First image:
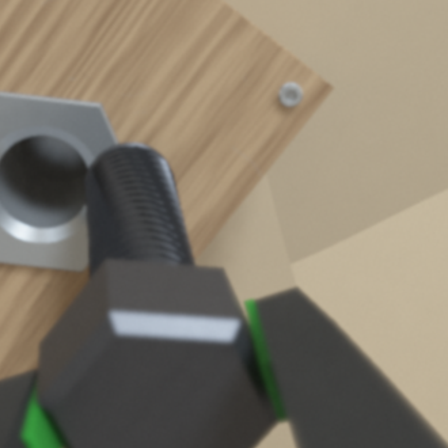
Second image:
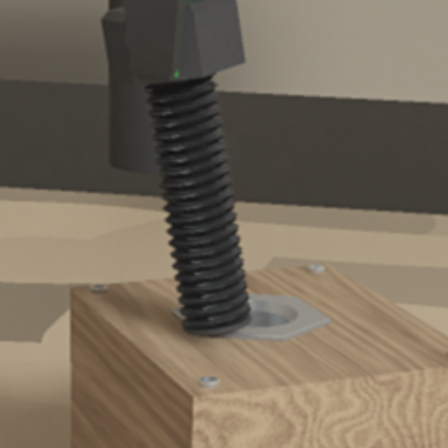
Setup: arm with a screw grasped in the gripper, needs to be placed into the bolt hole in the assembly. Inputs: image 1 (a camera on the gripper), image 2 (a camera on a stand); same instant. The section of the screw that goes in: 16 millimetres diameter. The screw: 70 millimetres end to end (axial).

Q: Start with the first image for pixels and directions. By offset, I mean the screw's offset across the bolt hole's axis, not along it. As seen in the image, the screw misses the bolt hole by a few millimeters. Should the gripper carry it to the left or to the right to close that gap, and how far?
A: To the left, 15.8 mm
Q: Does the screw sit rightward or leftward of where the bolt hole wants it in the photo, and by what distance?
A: Rightward, 15.8 mm
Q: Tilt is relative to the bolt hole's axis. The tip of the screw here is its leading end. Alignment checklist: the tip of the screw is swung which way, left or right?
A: left
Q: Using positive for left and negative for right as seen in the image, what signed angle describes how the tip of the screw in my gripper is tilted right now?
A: 4.0°
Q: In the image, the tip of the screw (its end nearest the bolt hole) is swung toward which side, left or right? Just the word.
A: left
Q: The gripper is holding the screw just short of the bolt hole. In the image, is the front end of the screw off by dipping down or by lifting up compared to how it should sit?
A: up
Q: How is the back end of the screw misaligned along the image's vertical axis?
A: Tilted down
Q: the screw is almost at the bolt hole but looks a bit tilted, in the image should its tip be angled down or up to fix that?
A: its tip should be angled down.
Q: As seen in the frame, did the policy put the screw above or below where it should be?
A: Above
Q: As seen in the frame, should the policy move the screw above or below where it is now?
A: Below
